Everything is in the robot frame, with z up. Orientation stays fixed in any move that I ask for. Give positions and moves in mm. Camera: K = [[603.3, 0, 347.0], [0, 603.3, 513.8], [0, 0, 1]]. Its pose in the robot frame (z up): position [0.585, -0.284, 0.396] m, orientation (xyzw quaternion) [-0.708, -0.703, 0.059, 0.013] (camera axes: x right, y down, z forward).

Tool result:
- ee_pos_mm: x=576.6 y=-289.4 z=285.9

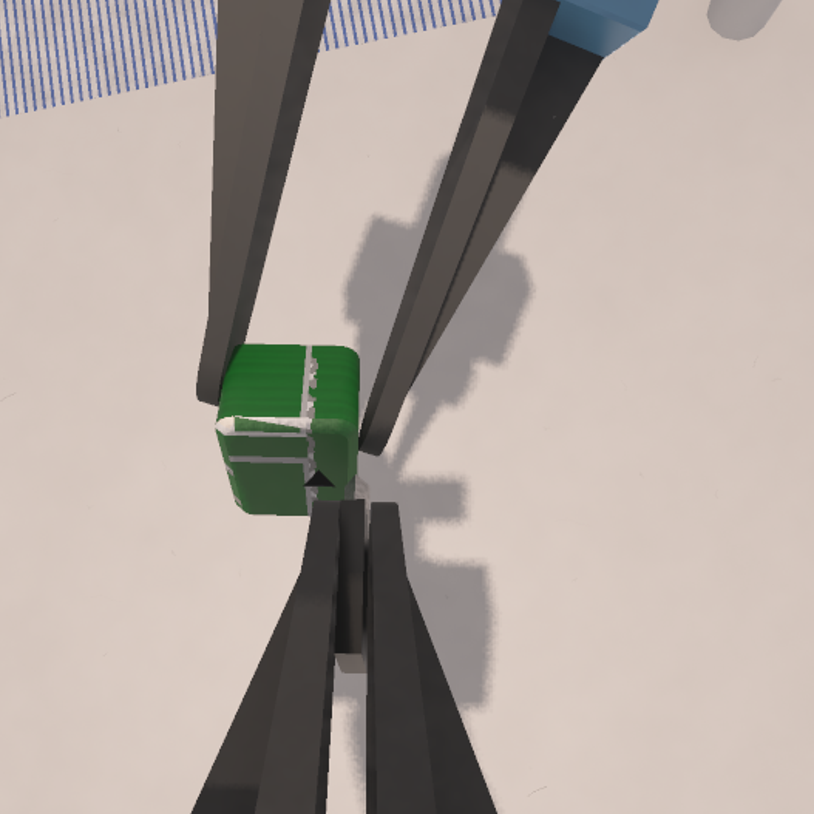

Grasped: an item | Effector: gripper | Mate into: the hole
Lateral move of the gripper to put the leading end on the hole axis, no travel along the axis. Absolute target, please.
x=577.9 y=-297.0 z=283.3
